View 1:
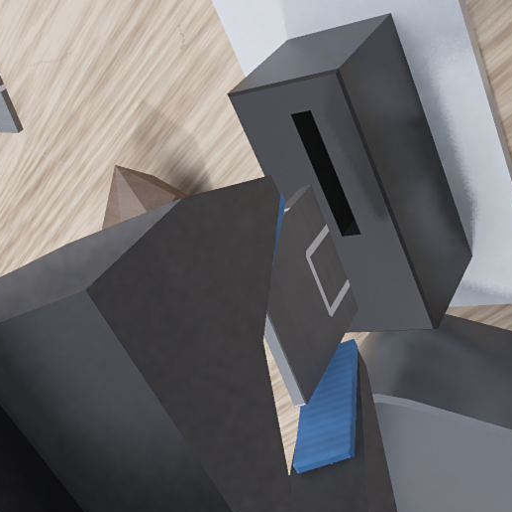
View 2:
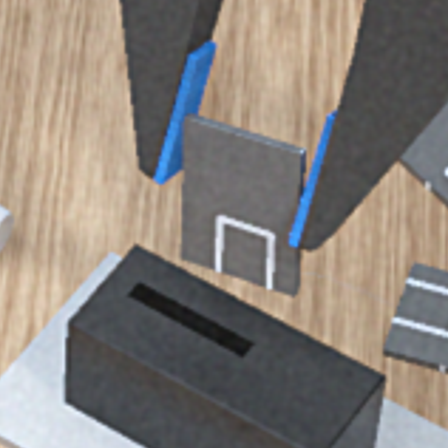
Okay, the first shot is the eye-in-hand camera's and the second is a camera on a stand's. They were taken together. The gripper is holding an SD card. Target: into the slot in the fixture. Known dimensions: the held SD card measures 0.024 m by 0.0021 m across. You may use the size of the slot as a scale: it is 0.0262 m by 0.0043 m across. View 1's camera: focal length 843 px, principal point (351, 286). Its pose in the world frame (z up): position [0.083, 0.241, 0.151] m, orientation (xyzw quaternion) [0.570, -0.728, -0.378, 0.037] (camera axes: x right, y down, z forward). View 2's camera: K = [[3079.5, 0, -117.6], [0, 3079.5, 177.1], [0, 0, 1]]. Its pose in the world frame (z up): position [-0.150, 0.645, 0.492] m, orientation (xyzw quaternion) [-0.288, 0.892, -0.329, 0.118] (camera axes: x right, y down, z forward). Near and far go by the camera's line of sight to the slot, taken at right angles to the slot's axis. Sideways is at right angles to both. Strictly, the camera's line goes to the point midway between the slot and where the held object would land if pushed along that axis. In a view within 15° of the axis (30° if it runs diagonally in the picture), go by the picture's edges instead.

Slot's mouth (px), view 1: (327, 176)
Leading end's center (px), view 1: (330, 248)
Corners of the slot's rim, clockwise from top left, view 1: (290, 114), (310, 110), (361, 234), (342, 236)
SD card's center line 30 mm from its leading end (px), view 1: (274, 329)
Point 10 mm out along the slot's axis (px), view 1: (304, 204)
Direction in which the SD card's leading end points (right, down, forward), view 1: [0.25, -0.42, 0.87]
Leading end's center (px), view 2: (239, 276)
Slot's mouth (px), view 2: (190, 319)
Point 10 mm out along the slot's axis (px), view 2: (193, 286)
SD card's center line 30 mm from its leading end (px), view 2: (244, 141)
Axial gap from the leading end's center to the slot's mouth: 14 mm
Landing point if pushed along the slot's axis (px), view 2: (234, 322)
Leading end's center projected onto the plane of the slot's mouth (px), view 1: (360, 207)

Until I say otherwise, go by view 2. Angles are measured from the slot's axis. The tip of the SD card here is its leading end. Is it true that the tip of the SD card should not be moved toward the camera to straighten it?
Yes

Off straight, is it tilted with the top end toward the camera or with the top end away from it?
Top away

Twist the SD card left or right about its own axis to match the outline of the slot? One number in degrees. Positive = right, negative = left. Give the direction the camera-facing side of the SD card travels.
-3
